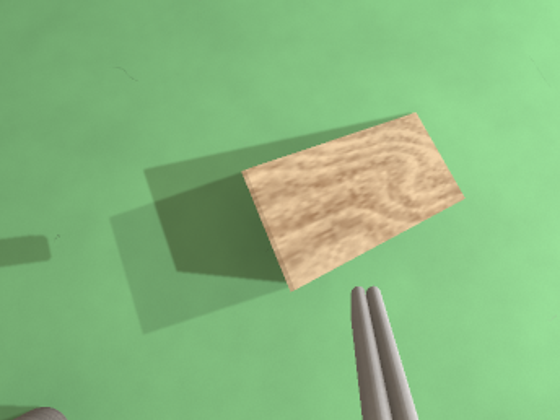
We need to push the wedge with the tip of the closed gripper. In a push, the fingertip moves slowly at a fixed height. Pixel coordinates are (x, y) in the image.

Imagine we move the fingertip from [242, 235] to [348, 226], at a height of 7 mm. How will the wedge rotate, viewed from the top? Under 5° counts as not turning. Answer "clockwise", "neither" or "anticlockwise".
anticlockwise
